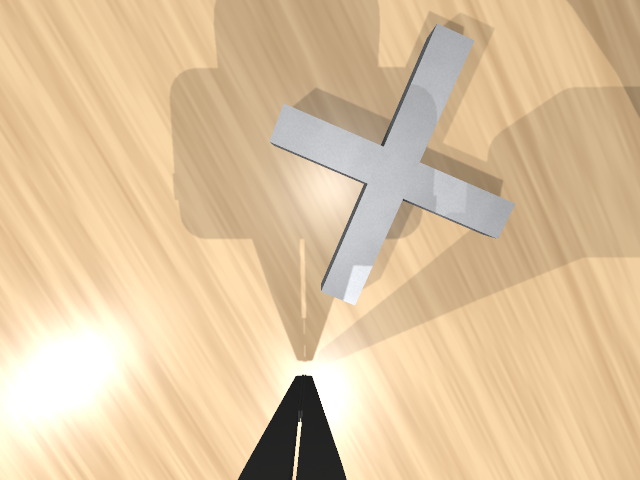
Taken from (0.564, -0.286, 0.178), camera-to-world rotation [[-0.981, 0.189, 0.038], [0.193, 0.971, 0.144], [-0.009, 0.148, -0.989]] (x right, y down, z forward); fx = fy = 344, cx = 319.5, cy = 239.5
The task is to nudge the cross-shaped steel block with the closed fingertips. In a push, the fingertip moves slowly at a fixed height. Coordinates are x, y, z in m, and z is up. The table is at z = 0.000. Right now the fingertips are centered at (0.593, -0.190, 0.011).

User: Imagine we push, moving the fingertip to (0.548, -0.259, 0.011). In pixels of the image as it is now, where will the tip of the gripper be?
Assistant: (365, 235)

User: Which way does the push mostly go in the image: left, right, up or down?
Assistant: up

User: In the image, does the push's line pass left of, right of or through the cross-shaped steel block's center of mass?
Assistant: Through it

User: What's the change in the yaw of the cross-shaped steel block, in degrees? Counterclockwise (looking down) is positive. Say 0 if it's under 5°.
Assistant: 0
